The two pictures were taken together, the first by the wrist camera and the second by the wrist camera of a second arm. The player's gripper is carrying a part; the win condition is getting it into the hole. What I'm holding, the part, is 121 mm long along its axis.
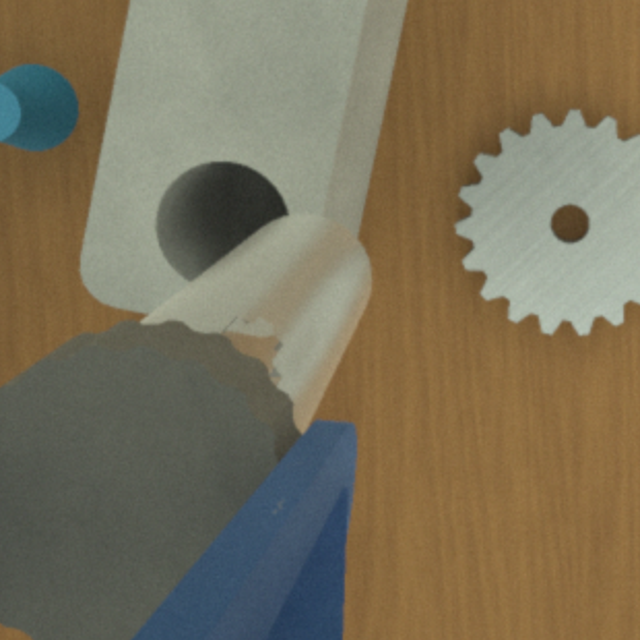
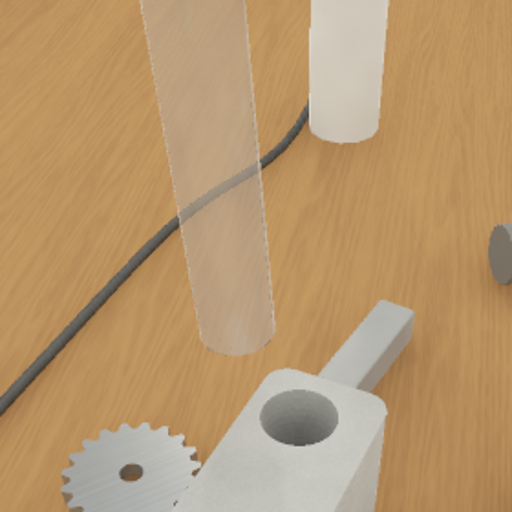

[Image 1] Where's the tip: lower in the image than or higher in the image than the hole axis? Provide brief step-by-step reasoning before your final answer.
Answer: Tip at (305,278), hole at (223,226)
Gap along the axis ≈ 26.5 mm
Pushed straight in, it lands at (332,256)
Its miss has a component of 31.1 px down in the image
Scale that way ≈ 5.03 px/mm
Offset = 31.1 / 5.03 = 6.2 mm
=> Lower
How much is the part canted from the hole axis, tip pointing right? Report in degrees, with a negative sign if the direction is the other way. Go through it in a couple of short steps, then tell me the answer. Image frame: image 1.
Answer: Tip at (305,278)
50 mm back along its center line: (257,337)
If it were straight, that would be at (234,336)
The difference has a component of 22.7 px right
At about 7.25 px/mm, that's 22.7 / 7.25 = 3.1 mm
Its rear end leans asin(3.1 / 50) = 4° that way, so its tip points left
=> -4
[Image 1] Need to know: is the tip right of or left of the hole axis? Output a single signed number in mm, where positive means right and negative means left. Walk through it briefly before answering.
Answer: Tip at (305,278), hole at (223,226)
Gap along the axis ≈ 26.5 mm
Pushed straight in, it lands at (332,256)
Its miss has a component of 108.0 px right
Scale that way ≈ 5.17 px/mm
Offset = 108.0 / 5.17 = 20.9 mm
=> +20.9
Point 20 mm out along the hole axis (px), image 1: (194,240)
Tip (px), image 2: (238,333)
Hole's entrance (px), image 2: (299,416)
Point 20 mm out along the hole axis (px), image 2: (299,371)
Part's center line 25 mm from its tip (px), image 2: (228,265)
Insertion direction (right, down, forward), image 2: [0.00, 0.66, 0.75]
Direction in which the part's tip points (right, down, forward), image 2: [0.06, 0.67, 0.74]
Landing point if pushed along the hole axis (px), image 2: (241,394)
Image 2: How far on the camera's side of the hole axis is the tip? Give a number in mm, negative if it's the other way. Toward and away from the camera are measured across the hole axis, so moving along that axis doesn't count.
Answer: -11.0
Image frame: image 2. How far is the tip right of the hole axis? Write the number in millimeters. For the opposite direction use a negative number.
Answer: -18.8
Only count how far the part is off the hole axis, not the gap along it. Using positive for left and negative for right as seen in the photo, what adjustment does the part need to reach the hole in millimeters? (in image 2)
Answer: -18.8 mm
